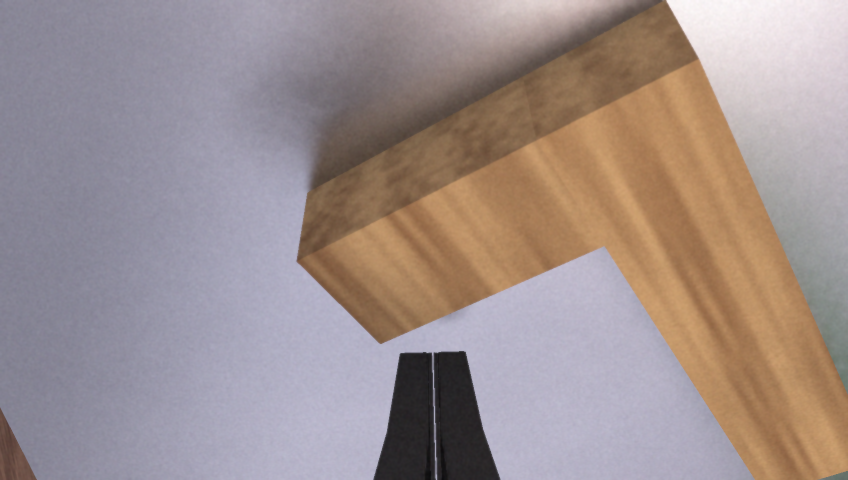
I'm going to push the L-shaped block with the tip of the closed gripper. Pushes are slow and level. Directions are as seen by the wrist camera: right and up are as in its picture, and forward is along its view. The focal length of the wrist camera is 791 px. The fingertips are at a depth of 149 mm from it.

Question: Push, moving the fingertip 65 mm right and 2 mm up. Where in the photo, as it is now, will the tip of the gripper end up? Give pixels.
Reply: (776, 371)

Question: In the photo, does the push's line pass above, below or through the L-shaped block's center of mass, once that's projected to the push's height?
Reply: Below it

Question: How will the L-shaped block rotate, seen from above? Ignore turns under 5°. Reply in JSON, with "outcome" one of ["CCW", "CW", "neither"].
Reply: {"outcome": "CCW"}
